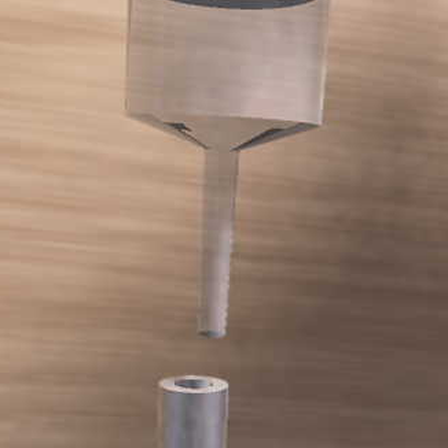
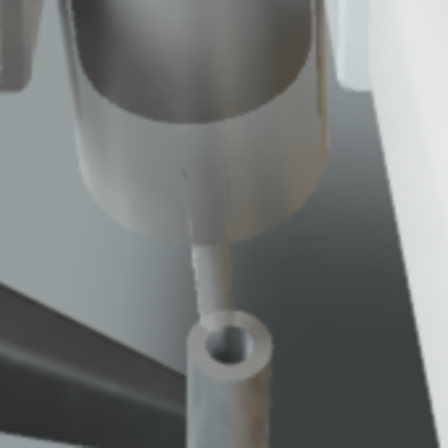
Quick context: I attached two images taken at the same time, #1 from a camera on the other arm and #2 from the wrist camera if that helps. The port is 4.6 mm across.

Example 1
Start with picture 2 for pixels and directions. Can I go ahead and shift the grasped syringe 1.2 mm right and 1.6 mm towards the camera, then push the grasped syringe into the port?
No. That move goes the wrong way. Tilt the grasped syringe's rear end 3° right, pivoting on its tip. Move the grasped syringe 1.2 mm right and 1.6 mm away from the camera. Then slide it straight in.
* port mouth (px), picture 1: x=193, y=383
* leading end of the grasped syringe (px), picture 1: x=211, y=334
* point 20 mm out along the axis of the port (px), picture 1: x=199, y=212
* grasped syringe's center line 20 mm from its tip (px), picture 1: x=221, y=157
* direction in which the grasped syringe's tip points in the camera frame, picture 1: [-0.05, 0.98, 0.20]
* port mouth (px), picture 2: x=229, y=344
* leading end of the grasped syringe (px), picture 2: x=217, y=319
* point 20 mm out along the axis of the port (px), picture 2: x=232, y=208
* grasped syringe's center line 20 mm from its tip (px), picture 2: x=205, y=176
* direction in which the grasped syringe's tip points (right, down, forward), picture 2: [0.06, 0.77, 0.64]
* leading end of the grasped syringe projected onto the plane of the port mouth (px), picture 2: x=216, y=358
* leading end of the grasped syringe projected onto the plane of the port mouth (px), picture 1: x=209, y=386
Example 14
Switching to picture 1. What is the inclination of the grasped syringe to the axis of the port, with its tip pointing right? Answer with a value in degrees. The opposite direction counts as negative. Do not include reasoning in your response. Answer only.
-1
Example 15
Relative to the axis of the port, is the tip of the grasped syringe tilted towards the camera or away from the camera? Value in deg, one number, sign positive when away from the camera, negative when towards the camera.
3
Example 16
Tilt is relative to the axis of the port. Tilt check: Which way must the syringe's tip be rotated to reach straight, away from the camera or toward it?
The tip must be rotated 3° toward the camera.
